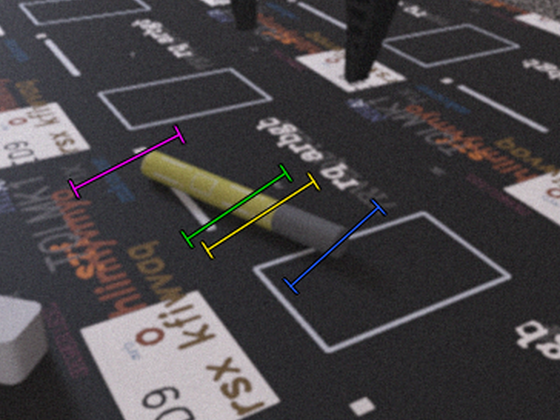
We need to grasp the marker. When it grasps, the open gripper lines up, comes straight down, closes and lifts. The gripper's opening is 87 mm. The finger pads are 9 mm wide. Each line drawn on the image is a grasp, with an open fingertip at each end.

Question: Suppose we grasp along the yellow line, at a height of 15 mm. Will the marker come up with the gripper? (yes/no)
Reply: no
